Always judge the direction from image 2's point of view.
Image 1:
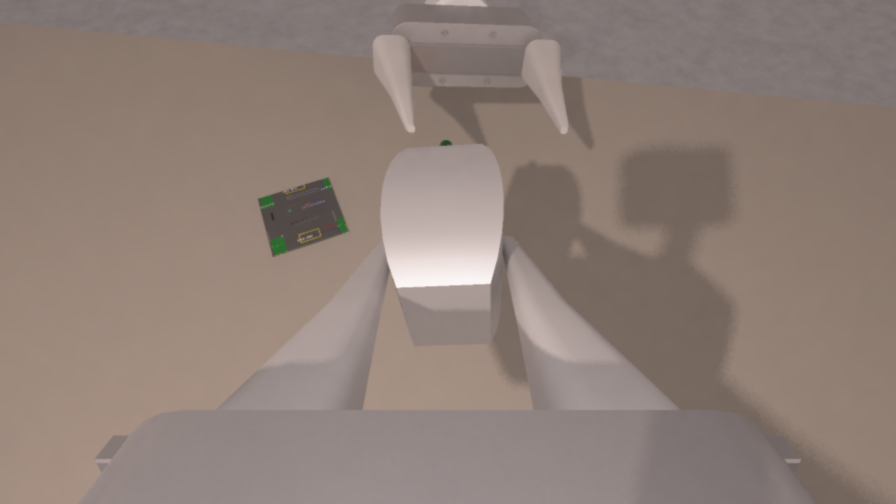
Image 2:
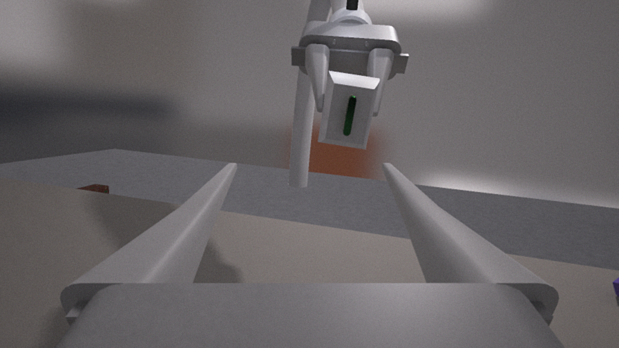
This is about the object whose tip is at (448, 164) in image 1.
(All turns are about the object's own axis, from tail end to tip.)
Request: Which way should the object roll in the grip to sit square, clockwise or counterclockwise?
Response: Counterclockwise
